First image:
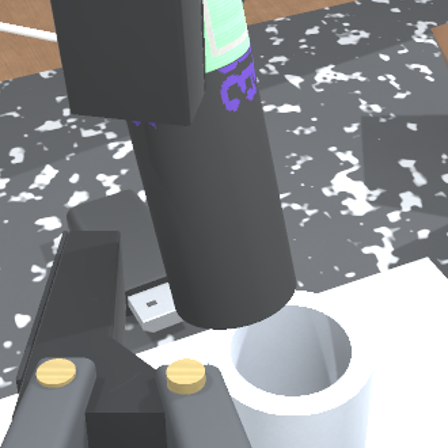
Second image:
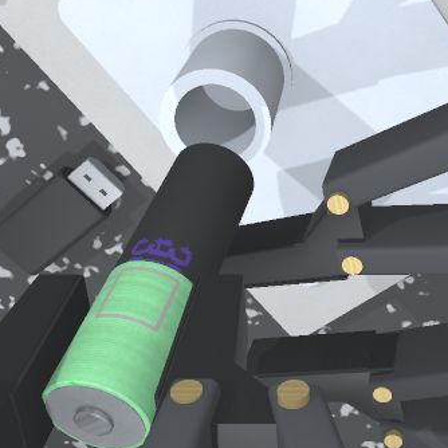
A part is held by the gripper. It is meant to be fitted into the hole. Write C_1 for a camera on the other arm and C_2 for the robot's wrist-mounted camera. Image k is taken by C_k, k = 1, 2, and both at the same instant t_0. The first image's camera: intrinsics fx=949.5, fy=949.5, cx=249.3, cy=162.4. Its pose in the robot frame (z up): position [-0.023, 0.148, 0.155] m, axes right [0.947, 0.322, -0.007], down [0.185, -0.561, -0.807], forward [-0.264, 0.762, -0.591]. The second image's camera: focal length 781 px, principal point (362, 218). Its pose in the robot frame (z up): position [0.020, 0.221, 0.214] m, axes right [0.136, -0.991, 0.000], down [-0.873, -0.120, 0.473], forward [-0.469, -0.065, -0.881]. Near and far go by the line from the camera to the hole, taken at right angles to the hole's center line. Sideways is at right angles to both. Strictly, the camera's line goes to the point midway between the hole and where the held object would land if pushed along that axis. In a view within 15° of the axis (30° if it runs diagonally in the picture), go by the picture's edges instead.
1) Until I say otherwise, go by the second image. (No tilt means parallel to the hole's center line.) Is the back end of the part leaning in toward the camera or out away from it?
away
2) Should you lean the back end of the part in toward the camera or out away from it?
toward
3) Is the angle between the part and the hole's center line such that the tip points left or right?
Right
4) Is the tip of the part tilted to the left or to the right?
The tip is tilted to the right.
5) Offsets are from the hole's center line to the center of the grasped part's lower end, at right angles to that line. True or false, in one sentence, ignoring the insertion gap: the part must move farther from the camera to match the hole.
False, it must not move farther from the camera.
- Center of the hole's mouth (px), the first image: (290, 348)
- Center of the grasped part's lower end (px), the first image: (235, 294)
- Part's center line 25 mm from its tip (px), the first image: (201, 142)
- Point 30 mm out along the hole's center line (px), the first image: (294, 195)
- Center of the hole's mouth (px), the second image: (215, 123)
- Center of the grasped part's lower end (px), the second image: (214, 175)
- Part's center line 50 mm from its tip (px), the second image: (130, 347)
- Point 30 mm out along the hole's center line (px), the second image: (190, 178)
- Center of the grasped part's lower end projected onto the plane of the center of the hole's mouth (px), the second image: (222, 156)
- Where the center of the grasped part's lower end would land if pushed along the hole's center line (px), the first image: (236, 345)
